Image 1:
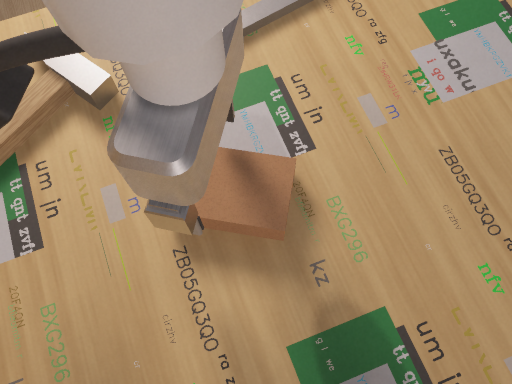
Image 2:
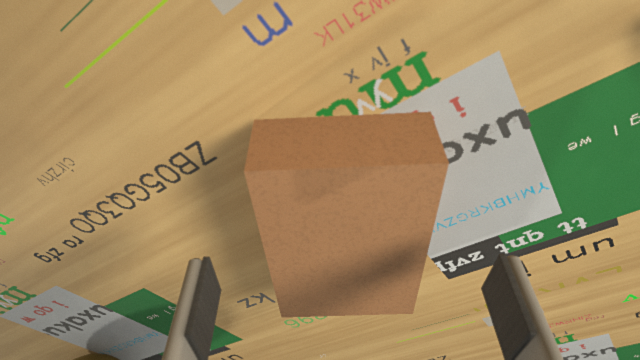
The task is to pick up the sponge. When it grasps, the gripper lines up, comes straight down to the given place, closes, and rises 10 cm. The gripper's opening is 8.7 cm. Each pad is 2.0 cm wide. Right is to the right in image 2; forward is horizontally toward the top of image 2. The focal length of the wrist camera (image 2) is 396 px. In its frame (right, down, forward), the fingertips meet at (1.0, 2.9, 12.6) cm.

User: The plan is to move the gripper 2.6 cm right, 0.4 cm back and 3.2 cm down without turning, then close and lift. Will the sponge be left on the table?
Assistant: Yes.

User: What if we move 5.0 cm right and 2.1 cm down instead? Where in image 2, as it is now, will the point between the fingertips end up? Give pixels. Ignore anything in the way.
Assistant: (488, 221)

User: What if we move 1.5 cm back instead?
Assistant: (350, 296)
